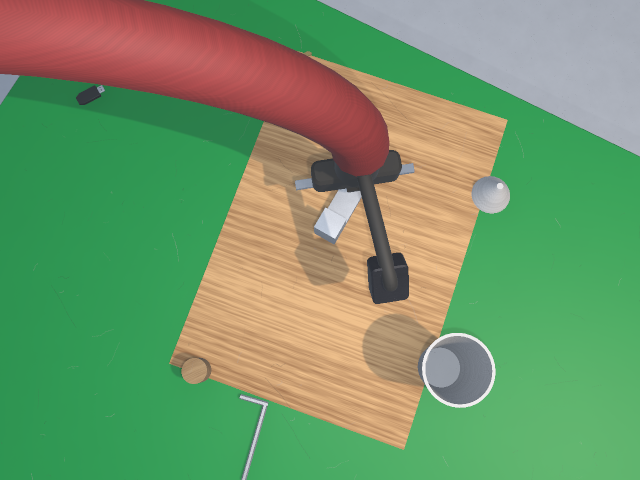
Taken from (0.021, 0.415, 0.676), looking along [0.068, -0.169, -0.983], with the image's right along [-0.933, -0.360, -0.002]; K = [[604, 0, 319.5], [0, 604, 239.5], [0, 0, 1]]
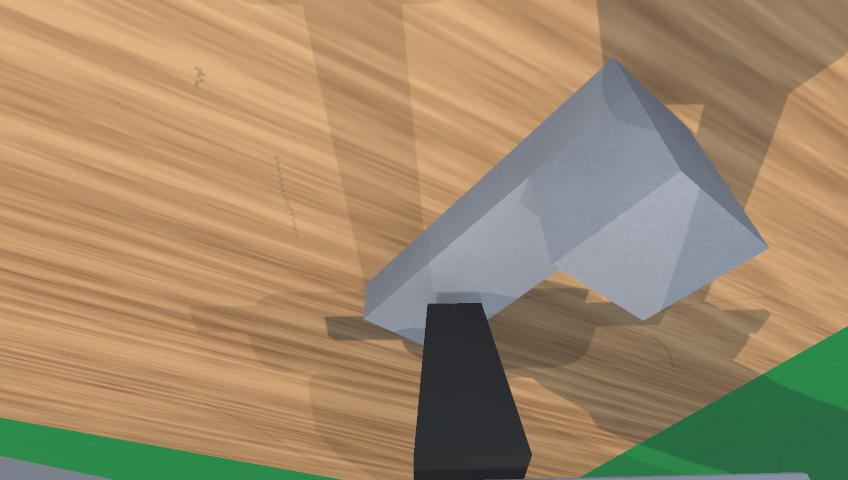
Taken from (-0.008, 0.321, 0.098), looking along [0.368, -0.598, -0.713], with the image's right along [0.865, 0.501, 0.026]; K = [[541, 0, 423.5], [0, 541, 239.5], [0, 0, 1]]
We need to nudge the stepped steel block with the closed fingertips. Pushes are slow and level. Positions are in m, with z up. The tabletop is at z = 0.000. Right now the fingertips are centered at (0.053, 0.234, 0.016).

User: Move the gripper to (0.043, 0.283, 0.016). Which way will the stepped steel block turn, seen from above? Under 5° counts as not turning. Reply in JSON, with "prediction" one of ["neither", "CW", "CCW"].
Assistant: {"prediction": "CW"}
